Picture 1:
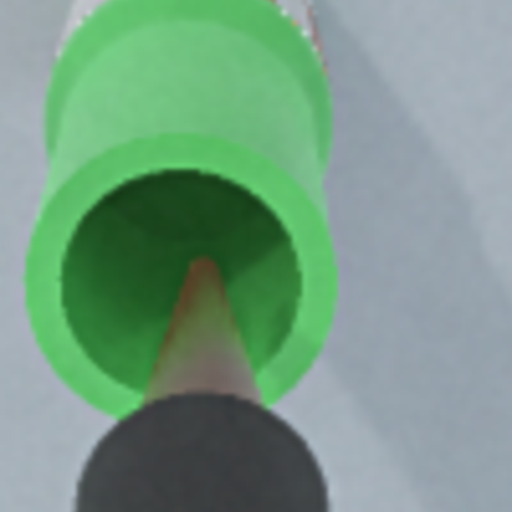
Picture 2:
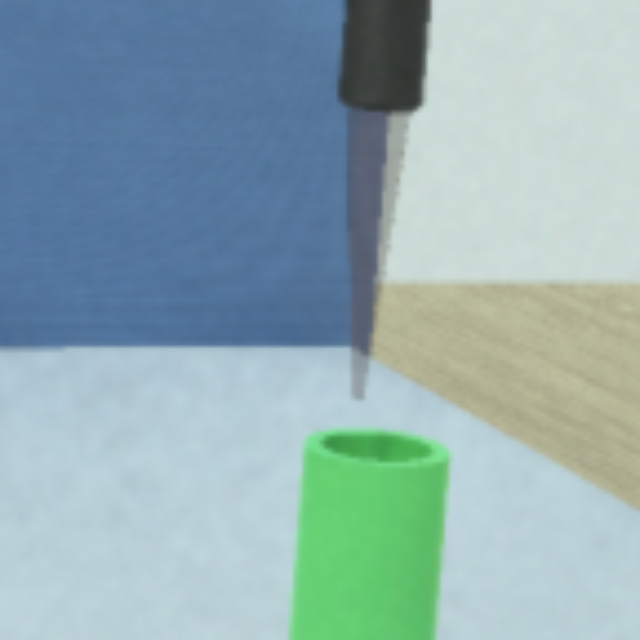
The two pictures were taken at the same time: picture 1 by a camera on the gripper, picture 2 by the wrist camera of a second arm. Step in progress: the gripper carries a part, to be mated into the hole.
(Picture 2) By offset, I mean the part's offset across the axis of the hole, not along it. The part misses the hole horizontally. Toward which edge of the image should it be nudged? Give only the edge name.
right

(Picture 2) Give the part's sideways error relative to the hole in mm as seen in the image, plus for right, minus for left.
-3.2 mm

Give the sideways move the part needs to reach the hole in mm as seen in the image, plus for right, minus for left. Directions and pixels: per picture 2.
+3.2 mm
